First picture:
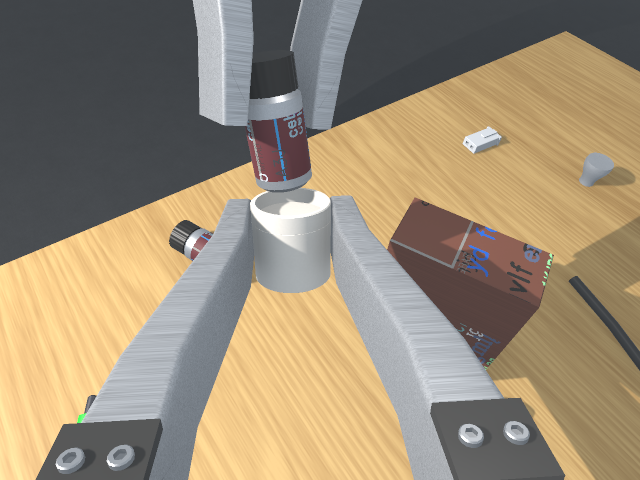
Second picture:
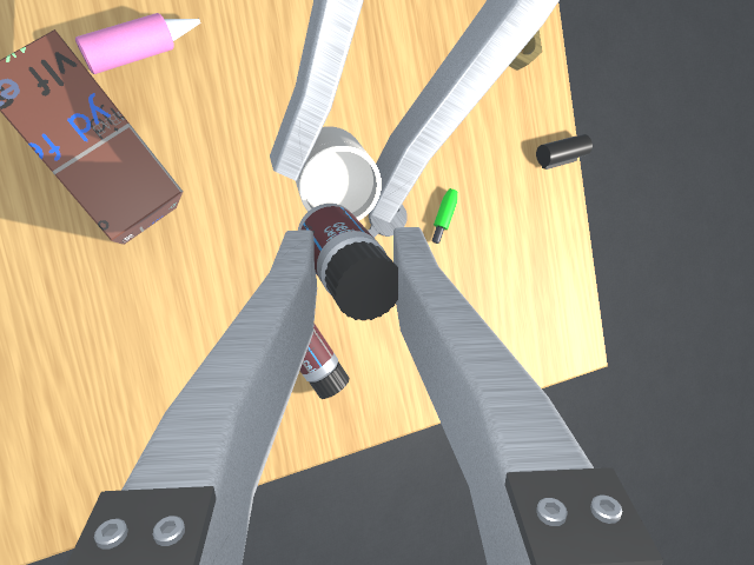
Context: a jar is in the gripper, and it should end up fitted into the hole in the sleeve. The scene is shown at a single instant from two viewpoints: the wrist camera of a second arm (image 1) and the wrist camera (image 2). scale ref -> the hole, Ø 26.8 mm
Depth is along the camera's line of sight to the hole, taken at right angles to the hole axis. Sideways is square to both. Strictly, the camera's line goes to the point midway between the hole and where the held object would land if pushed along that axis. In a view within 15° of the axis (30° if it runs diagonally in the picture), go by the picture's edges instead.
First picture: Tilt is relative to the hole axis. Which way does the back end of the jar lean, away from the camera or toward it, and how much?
Toward the camera, 4 degrees.

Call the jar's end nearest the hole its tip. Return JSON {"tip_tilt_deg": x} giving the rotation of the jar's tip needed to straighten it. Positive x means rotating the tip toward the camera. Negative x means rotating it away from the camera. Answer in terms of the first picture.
{"tip_tilt_deg": 4}

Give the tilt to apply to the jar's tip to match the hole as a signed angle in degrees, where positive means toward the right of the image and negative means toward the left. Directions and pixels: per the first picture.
-7°

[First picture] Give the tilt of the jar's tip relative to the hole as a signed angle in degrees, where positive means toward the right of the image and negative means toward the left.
+7°

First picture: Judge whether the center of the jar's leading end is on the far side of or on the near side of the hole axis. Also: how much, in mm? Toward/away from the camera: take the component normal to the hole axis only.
far side, 17 mm

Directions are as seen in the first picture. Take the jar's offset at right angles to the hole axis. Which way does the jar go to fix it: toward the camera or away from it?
Toward the camera, 17 mm.

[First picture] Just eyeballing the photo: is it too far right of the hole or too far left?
It's too far left.

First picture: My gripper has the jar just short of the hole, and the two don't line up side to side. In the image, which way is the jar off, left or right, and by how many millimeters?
Left, 2 mm

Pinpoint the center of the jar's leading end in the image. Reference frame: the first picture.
[284, 182]

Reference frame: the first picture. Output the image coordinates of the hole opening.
[290, 201]

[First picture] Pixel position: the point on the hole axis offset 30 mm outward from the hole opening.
[287, 120]

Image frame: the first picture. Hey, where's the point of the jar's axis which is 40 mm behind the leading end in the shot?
[267, 81]

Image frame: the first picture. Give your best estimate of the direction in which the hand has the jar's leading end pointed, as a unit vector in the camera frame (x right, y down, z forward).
[0.12, 0.85, 0.51]

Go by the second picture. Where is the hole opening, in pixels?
[341, 187]

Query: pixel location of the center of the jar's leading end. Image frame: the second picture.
[326, 230]

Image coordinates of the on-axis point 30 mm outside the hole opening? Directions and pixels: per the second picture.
[356, 217]

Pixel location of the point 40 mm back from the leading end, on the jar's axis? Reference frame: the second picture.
[360, 277]

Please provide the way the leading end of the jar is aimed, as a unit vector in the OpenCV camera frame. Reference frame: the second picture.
[-0.35, -0.44, 0.83]

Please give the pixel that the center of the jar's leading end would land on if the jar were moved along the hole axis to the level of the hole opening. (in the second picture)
[325, 229]

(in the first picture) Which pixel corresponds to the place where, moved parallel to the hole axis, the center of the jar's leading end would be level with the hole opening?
[285, 185]

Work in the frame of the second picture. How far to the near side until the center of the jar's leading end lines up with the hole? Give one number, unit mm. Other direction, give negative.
13

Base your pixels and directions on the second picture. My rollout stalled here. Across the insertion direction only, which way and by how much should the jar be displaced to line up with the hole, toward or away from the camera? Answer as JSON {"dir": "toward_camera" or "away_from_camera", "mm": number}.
{"dir": "toward_camera", "mm": 13}

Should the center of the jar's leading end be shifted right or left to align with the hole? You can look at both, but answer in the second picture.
right

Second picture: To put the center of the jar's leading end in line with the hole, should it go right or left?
right
